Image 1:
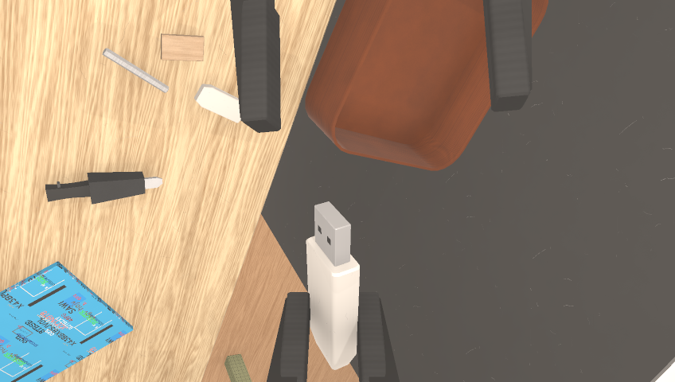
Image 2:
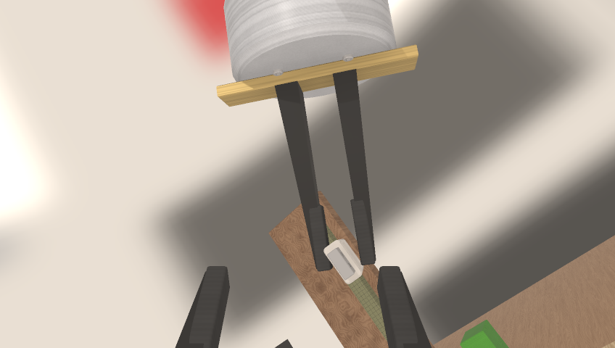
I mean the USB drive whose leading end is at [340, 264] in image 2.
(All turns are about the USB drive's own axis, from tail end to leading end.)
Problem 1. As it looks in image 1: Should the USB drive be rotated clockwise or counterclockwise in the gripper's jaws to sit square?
Clockwise
